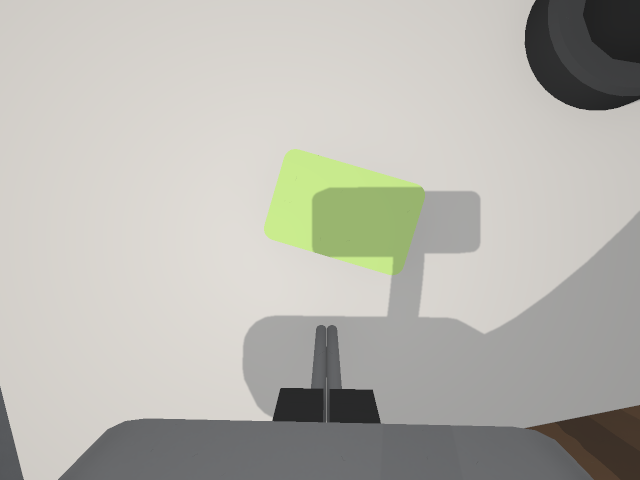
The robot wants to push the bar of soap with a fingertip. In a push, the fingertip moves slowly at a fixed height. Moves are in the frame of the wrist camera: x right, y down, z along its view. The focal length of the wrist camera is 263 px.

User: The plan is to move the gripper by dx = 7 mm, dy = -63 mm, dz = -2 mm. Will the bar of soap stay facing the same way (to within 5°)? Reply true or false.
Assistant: true

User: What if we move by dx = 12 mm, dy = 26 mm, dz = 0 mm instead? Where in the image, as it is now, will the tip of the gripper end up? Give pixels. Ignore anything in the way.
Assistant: (345, 378)

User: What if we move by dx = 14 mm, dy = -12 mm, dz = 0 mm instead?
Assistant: (349, 316)

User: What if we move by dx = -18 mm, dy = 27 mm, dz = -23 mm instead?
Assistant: (292, 403)
